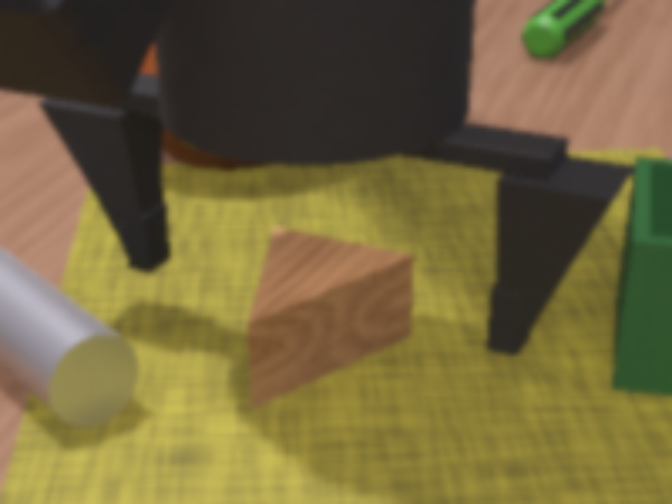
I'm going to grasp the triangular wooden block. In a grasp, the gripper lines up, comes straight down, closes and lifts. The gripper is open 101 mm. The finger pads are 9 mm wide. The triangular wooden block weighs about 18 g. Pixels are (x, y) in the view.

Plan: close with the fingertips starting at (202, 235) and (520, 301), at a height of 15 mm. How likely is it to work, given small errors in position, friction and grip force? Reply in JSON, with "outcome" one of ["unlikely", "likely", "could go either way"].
{"outcome": "could go either way"}
